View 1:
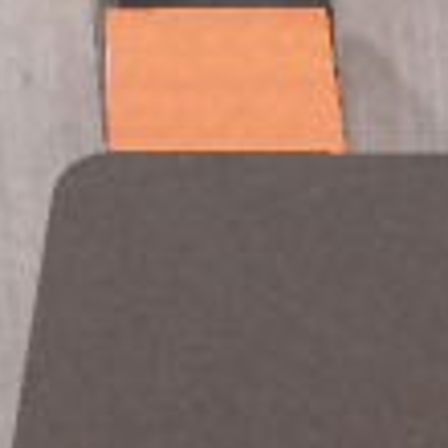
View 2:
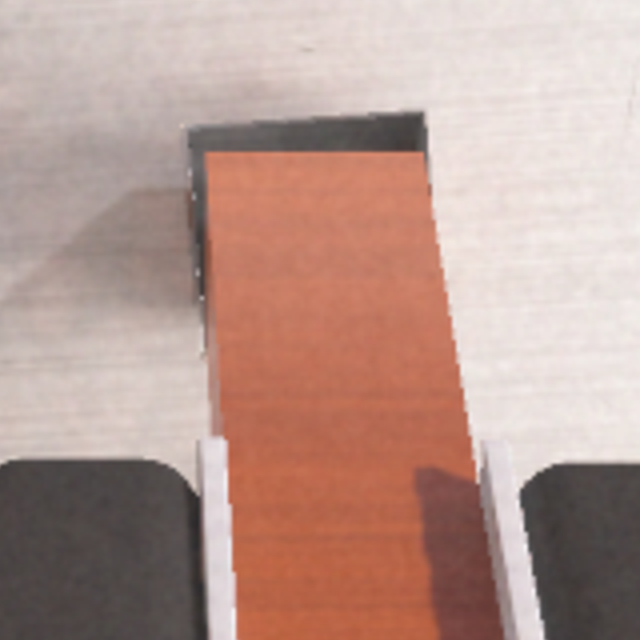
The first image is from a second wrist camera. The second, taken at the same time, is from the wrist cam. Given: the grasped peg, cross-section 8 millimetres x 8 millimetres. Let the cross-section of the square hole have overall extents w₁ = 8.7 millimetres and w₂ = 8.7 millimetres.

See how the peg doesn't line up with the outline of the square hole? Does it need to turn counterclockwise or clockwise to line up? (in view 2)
counterclockwise
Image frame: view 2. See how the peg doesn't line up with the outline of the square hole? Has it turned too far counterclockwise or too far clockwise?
clockwise
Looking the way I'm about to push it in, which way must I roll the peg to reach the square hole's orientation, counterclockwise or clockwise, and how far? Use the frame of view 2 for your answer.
Counterclockwise, 4°.
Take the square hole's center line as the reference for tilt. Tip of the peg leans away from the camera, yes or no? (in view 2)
No
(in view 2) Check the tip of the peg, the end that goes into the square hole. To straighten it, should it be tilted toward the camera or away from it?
Away from it
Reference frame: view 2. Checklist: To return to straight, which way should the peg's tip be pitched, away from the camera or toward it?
The tip should be pitched 7° away from the camera.
